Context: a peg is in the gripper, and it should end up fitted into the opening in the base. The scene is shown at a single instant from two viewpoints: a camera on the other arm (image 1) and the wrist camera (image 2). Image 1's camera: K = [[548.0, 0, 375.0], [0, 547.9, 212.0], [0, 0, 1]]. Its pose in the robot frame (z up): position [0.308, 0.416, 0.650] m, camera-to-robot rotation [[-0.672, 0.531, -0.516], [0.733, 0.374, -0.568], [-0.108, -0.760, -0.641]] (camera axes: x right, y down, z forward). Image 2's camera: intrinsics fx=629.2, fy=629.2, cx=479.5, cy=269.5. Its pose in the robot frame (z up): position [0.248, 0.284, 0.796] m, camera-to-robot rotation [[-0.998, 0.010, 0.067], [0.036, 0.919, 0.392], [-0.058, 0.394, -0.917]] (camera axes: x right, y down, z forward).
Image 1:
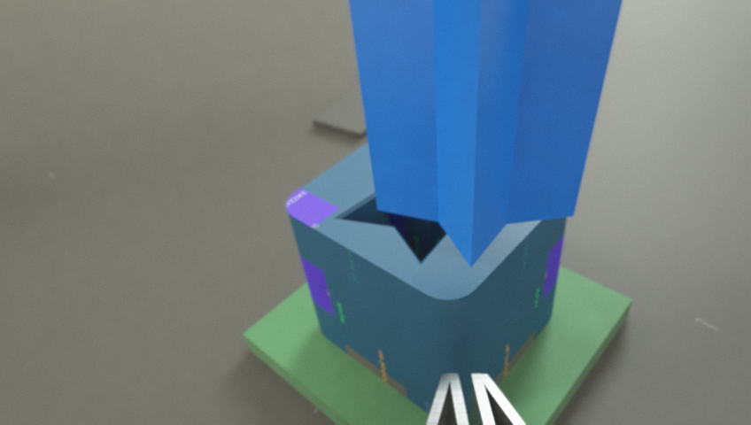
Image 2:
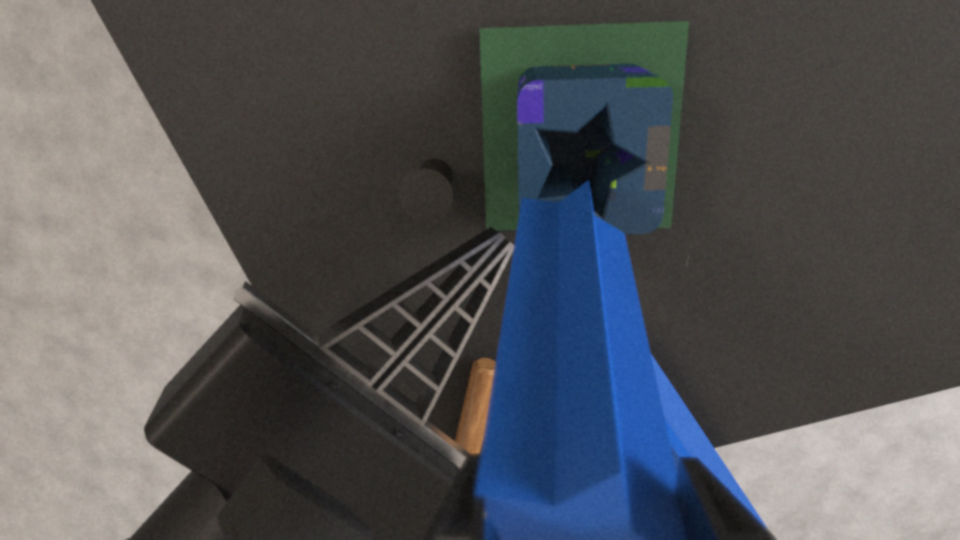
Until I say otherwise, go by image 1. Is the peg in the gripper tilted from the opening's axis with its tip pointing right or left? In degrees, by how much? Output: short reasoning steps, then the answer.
Tip at (473, 191)
30 mm back along its center line: (477, 66)
If it were straight, that would be at (474, 59)
The difference has a component of 2.9 px right
At about 5.77 px/mm, that's 2.9 / 5.77 = 0.5 mm
Its rear end leans asin(0.5 / 30) = 1° that way, so its tip points left
=> 1° left
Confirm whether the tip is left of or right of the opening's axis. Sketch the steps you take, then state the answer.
Tip at (473, 191), opening at (424, 198)
Gap along the axis ≈ 16.7 mm
Pushed straight in, it lands at (472, 247)
Its miss has a component of 46.1 px right
Scale that way ≈ 4.08 px/mm
Offset = 46.1 / 4.08 = 11.3 mm
=> Right
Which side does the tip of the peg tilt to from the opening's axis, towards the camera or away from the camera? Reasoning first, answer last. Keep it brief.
If it were straight, the peg would be seen about 52° from end-on
It's seen about 47° from end-on
Its rear end leans 52 - 47 = 5° towards the camera, so its tip points away from the camera
=> Away
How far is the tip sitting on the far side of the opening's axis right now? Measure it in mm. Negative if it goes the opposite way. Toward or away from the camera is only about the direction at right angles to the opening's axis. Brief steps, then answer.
Image 1: tip at (473, 191), opening at (424, 198)
Image 2: tip at (566, 230), opening at (585, 164)
Let g be the gap along the axis, d the offset away from image 1's camera, and s the offset to the right in image 1
s ≈ 11.3 mm
In image 1 it looks 0.9 mm out along the axis: 0.78 g + 0.63 d - 0.03 s = 0.9
In image 2 it looks -15.1 mm across the axis (right is positive): 0.96 d + 0.27 s = -15.1
Solving: g = 16.9 mm, d = -18.9 mm
=> -18.9
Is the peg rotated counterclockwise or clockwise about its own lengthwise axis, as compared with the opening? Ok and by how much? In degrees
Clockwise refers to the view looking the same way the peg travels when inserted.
2° clockwise
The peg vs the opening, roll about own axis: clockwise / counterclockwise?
Clockwise
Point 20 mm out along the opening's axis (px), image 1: (420, 133)
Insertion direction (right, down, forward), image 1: [0.11, 0.76, 0.64]
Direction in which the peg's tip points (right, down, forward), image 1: [0.10, 0.70, 0.71]
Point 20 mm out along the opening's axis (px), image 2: (591, 178)
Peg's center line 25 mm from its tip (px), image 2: (567, 260)
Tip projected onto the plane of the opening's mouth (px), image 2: (564, 216)
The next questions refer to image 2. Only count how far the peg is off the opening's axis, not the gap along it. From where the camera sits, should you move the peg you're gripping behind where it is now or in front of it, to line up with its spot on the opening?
In front
